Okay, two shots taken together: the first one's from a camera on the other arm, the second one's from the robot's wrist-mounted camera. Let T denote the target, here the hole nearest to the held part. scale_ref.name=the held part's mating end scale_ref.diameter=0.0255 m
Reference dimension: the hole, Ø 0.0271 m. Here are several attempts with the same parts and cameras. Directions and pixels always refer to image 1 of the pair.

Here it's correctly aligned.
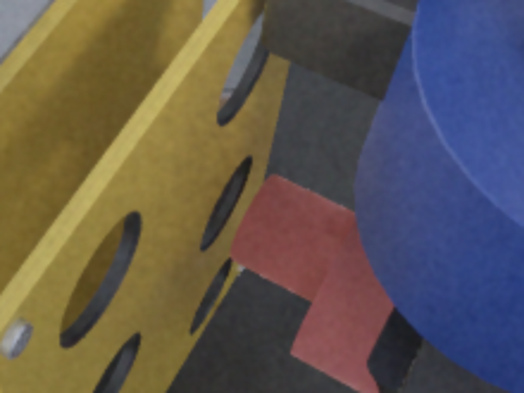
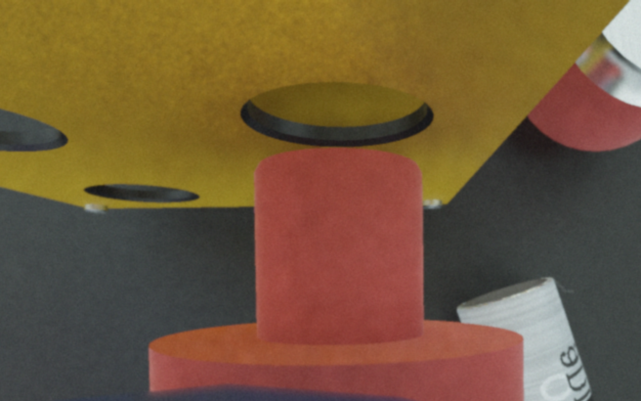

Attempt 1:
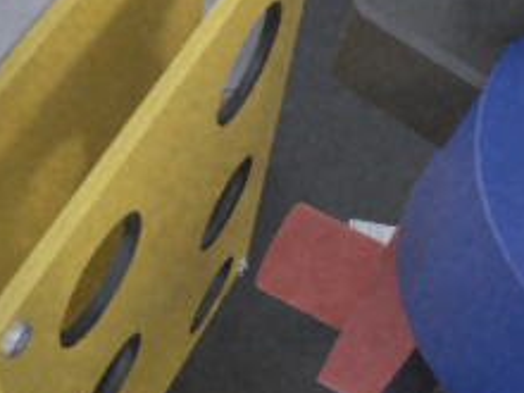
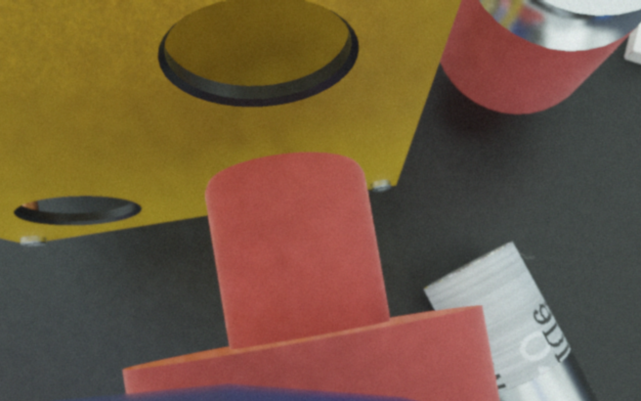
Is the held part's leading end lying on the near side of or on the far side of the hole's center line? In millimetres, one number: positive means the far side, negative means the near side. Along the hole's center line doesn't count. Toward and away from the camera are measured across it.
6.0

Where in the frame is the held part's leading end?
(277, 243)

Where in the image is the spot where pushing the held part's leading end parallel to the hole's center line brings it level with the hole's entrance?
(224, 217)

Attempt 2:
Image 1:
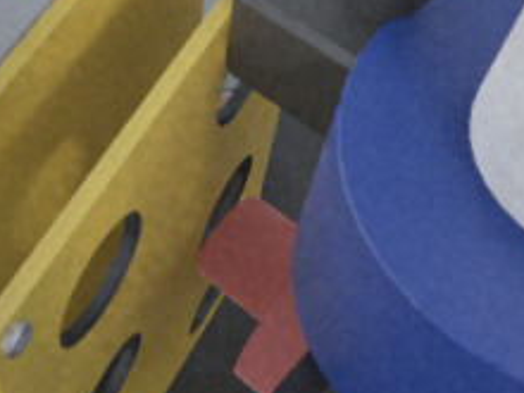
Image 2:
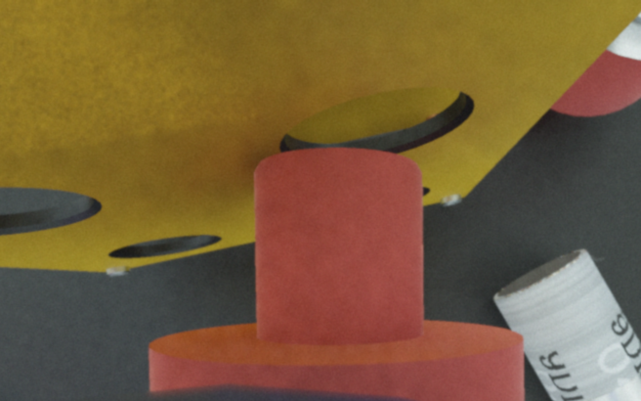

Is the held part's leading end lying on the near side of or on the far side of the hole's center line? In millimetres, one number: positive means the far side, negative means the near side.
-1.2

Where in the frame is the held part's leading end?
(226, 232)

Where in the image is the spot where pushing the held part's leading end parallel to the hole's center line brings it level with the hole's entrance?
(214, 226)

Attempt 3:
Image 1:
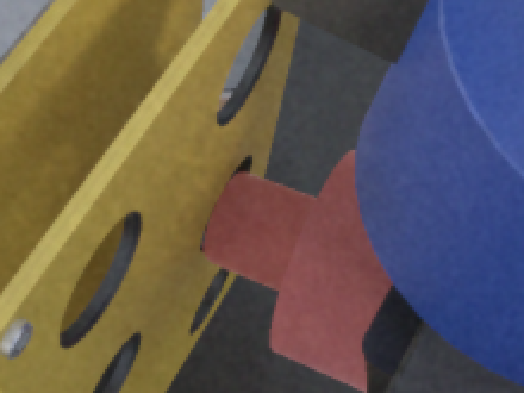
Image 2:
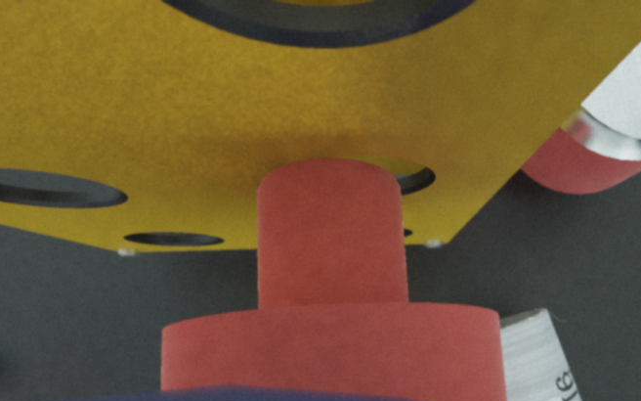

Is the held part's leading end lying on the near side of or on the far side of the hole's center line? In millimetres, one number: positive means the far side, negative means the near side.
-4.6

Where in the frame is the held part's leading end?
(225, 216)

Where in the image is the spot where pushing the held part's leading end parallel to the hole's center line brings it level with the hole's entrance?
(218, 212)

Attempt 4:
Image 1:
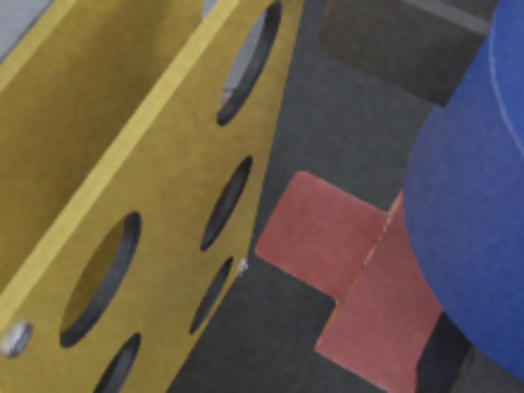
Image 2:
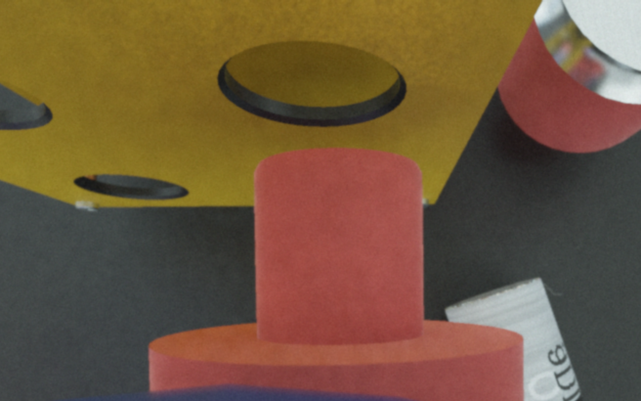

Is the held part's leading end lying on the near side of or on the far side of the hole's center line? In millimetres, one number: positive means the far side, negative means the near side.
0.8

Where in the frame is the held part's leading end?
(277, 211)

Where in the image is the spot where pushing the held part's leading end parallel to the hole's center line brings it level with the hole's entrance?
(234, 190)

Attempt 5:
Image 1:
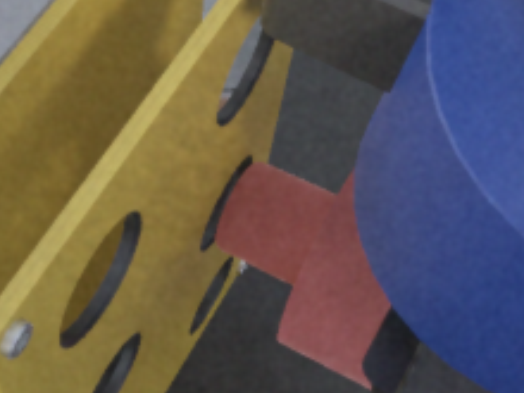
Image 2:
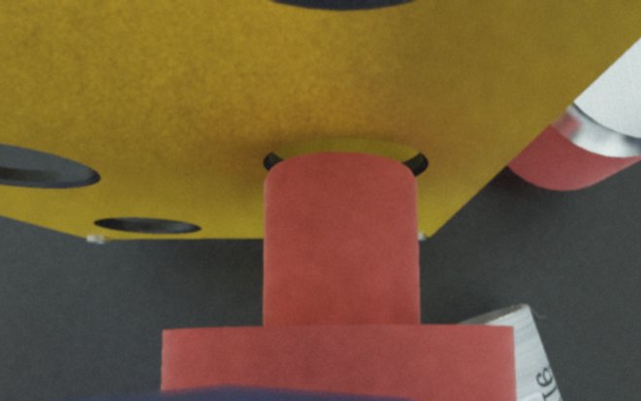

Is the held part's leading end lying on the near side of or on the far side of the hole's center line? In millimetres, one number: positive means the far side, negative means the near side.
-3.9

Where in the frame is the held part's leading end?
(237, 204)

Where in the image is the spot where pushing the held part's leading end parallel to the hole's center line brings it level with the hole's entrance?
(226, 198)
